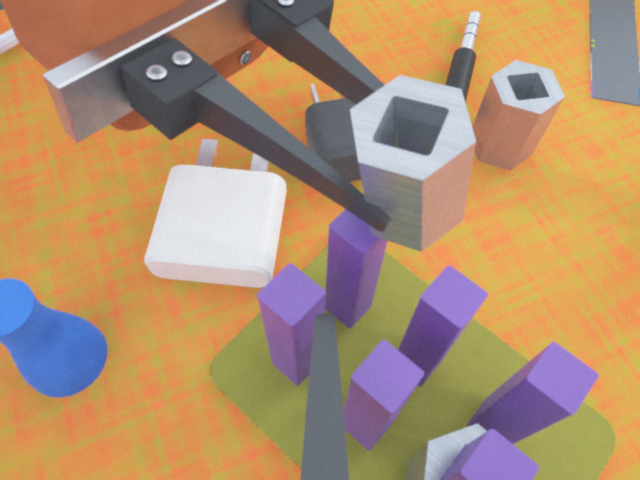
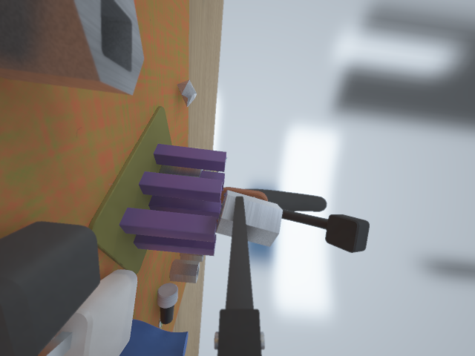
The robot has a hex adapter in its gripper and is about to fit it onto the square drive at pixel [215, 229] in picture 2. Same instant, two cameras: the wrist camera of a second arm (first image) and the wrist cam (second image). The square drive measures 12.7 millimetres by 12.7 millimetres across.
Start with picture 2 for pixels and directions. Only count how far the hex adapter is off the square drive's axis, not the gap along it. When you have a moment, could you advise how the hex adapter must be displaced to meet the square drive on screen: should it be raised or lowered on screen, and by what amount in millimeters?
Lowered, 12.4 mm
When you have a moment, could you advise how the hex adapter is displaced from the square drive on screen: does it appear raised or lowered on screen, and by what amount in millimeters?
Raised, 12.4 mm
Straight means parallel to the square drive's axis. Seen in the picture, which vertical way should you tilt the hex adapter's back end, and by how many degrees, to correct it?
Up, 9°
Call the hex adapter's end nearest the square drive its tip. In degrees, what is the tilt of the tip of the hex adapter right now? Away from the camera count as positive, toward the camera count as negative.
-5°
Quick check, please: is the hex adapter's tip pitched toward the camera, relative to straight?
Yes
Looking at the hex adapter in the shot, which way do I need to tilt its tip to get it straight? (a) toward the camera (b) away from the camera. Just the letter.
b
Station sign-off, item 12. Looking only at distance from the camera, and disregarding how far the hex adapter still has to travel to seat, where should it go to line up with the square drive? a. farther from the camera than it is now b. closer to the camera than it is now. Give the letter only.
a
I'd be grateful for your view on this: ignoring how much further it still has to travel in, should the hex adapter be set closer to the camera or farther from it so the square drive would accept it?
farther
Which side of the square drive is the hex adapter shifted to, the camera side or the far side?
The camera side, 7.9 mm.
